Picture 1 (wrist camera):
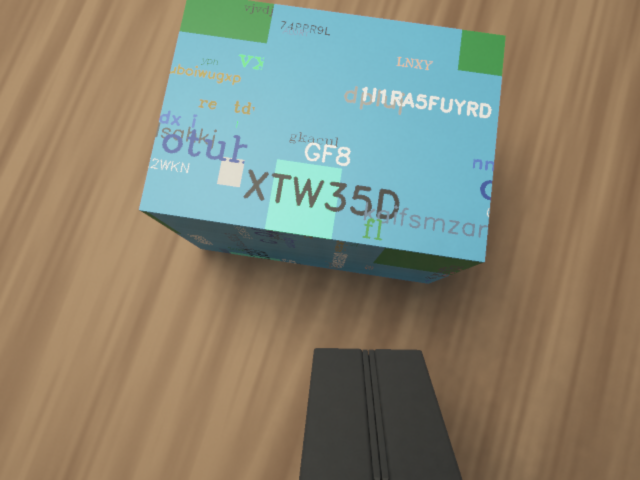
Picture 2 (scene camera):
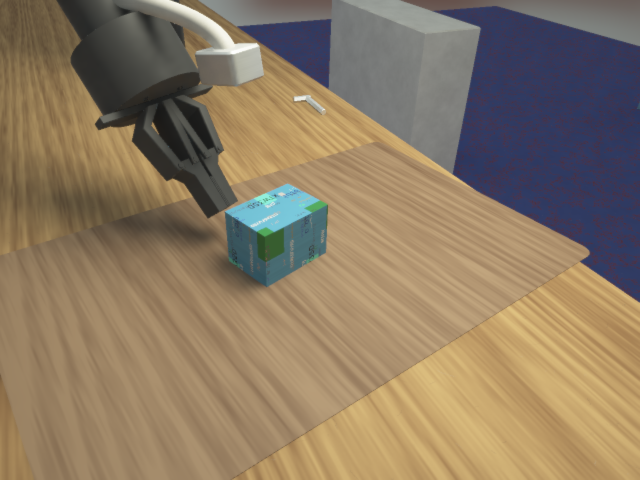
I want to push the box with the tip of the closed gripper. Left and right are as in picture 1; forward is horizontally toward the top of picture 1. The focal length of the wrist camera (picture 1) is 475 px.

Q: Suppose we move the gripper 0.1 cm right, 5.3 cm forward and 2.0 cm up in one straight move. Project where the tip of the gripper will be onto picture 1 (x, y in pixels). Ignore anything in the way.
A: (376, 113)

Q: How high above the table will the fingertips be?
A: 5.0 cm

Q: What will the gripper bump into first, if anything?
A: The box

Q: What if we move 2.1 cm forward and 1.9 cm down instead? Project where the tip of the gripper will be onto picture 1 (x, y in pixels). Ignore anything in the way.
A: (357, 290)

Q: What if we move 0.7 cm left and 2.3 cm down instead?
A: (330, 373)

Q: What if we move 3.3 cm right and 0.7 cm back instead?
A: (521, 419)

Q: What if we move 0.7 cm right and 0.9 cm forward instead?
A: (395, 343)

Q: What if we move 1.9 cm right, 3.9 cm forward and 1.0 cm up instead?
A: (455, 198)

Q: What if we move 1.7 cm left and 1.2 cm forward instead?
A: (286, 325)

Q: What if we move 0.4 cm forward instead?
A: (364, 365)
